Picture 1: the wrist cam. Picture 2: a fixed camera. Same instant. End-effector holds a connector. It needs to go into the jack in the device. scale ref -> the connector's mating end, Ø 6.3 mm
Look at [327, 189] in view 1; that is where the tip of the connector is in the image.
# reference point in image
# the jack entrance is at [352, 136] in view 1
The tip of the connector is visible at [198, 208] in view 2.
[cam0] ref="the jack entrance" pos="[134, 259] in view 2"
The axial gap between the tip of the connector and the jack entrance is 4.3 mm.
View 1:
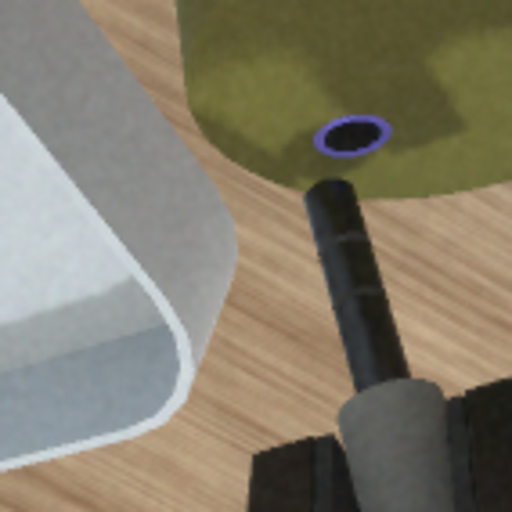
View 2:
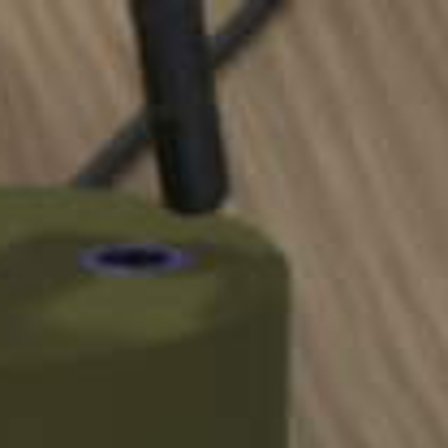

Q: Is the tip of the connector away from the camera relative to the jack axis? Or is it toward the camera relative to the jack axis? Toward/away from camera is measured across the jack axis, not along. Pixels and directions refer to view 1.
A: away
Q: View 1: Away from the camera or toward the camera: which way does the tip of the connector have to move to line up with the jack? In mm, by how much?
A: toward, 4.1 mm
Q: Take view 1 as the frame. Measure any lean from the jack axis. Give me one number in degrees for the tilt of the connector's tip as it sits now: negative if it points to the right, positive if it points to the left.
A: +5°
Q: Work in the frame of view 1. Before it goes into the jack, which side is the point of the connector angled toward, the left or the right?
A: It's angled toward the left.
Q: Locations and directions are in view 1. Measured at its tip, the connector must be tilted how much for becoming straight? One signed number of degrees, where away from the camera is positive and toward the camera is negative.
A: -8°
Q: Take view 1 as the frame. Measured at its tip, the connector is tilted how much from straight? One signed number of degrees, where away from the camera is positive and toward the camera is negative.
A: +8°
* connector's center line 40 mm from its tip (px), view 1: [414, 493]
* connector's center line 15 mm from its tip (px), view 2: [170, 35]
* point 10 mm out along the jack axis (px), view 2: [132, 143]
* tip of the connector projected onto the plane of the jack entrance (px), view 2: [198, 256]
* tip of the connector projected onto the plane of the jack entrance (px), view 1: [322, 159]
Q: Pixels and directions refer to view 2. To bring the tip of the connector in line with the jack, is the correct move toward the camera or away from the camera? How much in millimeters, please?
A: toward, 0.6 mm
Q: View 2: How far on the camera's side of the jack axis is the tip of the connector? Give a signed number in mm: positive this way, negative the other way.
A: -0.6
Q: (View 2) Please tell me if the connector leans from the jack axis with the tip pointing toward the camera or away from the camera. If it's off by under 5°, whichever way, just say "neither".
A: neither
